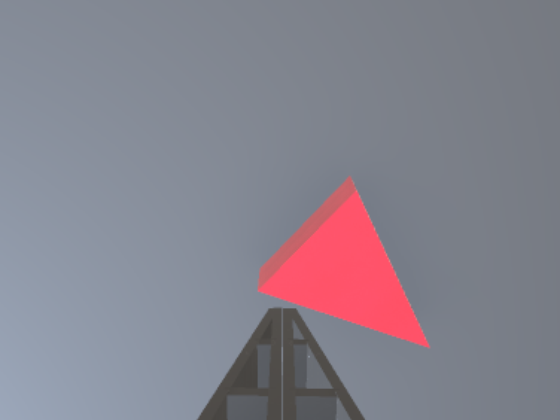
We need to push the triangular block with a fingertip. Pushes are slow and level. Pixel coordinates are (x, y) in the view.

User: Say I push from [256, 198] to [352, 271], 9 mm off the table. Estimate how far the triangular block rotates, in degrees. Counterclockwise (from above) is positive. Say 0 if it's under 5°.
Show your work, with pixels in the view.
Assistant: In the view, it goes mostly right.
The center of mass is at [345, 268].
The push's line passes through the center of mass.
Pushing right, through the center of mass, slides it with almost no turn.
Answer: 0
